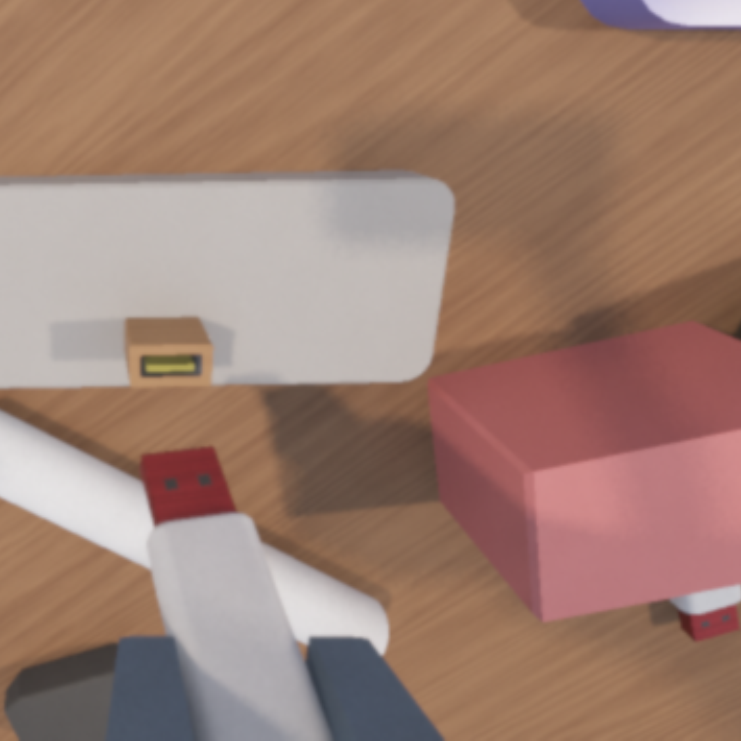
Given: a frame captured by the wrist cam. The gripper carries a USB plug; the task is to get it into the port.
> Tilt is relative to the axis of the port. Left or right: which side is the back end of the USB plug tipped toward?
Right
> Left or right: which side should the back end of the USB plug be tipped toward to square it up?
Left
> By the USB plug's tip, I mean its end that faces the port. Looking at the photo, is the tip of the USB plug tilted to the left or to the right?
To the left.
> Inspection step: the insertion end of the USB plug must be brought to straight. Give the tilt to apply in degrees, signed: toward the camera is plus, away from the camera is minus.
-25°
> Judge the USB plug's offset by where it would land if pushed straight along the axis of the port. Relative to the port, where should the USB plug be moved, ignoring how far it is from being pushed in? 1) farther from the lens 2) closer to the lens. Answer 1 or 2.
2
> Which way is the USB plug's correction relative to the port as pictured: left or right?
Right
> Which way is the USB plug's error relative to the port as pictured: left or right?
Left
